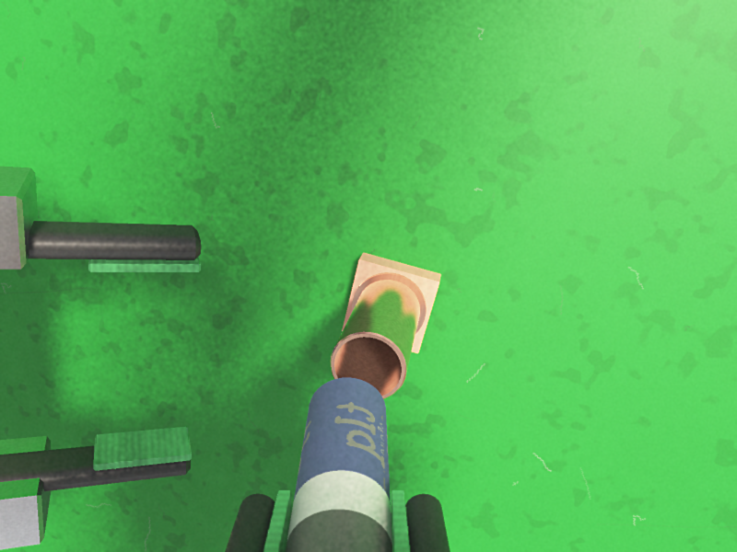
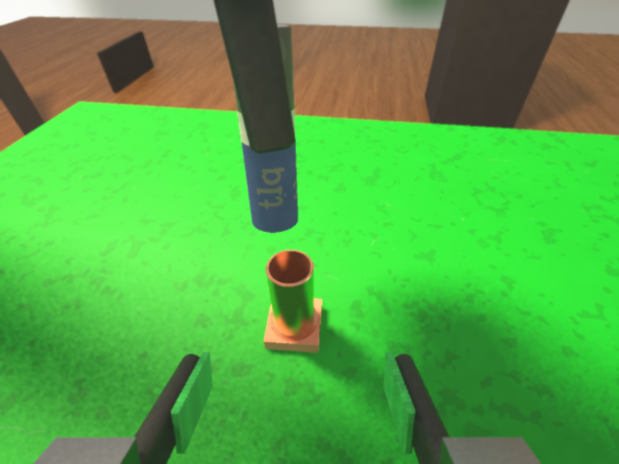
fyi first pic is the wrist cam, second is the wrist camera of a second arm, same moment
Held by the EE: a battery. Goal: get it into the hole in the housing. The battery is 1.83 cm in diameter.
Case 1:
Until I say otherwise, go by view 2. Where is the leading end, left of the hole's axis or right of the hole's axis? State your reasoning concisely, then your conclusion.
Leading end at [275, 220], hole at [289, 266]
Gap along the axis ≈ 28.8 mm
Pushed straight in, it lands at [280, 267]
Its miss has a component of 9.1 px left
Scale that way ≈ 2.21 px/mm
Offset = 9.1 / 2.21 = 4.1 mm
So: Left

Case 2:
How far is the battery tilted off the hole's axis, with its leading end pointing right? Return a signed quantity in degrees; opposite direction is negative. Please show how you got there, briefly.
Leading end at [275, 220]
20 mm back along its center line: [271, 173]
If it were straight, that would be at [270, 178]
The difference has a component of 1.2 px right
At about 2.83 px/mm, that's 1.2 / 2.83 = 0.4 mm
Its back end leans asin(0.4 / 20) = 1° that way, so its leading end points left
So: -1

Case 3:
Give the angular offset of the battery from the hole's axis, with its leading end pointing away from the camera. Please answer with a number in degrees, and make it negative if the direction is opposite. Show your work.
If it were straight, the battery would be seen about 48° from end-on
It's seen about 58° from end-on
Its back end leans 58 - 48 = 10° away from the camera, so its leading end points towards the camera
So: -10
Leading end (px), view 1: [347, 410]
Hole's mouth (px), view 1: [367, 367]
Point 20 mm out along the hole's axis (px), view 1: [354, 405]
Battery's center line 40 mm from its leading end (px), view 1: [340, 539]
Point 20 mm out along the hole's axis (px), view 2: [287, 235]
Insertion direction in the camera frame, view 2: [0.01, 0.71, 0.70]
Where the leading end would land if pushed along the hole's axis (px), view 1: [368, 354]

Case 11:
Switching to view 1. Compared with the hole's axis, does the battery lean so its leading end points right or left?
Left

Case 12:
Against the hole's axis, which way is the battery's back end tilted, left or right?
Right
